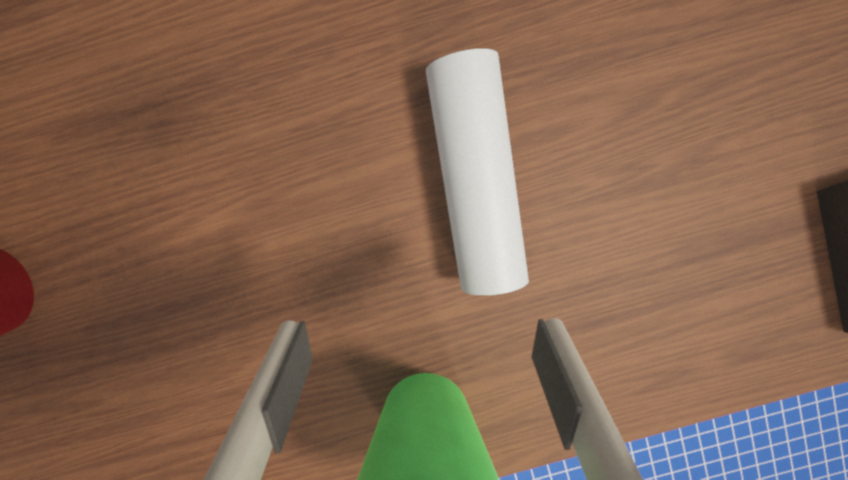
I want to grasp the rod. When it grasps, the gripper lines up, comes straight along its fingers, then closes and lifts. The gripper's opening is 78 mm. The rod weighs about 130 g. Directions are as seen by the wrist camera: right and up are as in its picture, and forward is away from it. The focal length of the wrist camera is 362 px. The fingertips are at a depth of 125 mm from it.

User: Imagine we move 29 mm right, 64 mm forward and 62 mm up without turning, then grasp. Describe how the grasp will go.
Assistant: It slips out of the fingers as they lift.

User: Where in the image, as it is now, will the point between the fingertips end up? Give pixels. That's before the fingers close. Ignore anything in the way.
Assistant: (479, 186)

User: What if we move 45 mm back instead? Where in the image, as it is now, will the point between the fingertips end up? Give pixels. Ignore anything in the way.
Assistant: (420, 394)

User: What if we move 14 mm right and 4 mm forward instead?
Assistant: (460, 336)
